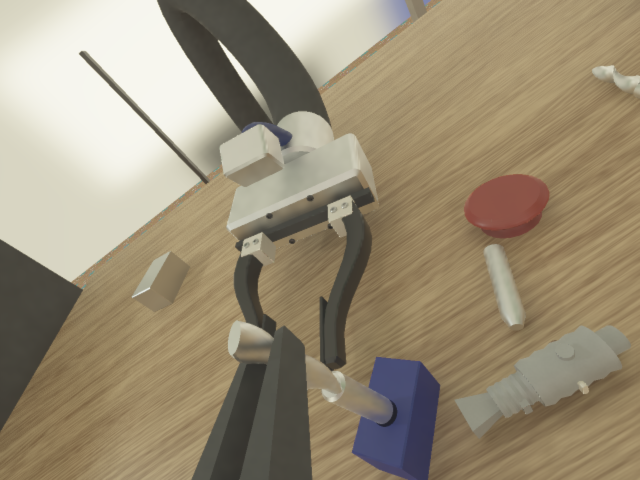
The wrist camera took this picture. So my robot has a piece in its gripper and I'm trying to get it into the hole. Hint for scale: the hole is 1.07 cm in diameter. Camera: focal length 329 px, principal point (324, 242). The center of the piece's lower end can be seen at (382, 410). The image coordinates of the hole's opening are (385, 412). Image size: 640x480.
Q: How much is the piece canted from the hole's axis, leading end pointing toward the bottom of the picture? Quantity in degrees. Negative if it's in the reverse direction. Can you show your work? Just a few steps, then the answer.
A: Leading end at (382, 410)
50 mm back along its center line: (304, 371)
If it were straight, that would be at (313, 351)
The difference has a component of 21.3 px toward the bottom of the picture
At about 3.34 px/mm, that's 21.3 / 3.34 = 6.4 mm
Its rear end leans asin(6.4 / 50) = 7° that way, so its leading end points toward the top of the picture
Final answer: -7
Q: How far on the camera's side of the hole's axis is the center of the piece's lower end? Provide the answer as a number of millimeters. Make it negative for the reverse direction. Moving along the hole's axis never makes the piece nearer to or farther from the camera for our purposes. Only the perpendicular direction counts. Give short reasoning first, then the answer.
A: Leading end at (382, 410), hole at (385, 412)
Gap along the axis ≈ 2.2 mm
Pushed straight in, it lands at (385, 412)
Its miss has a component of 0.1 px nearer to the camera
Scale that way ≈ 2.33 px/mm
Offset = 0.1 / 2.33 = 0.0 mm
Final answer: 0.0
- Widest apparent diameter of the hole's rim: 28 px
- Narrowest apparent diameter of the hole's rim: 24 px
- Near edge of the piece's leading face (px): (390, 416)
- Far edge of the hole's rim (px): (375, 404)
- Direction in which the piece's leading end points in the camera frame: [0.59, 0.54, 0.59]
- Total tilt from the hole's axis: 8°
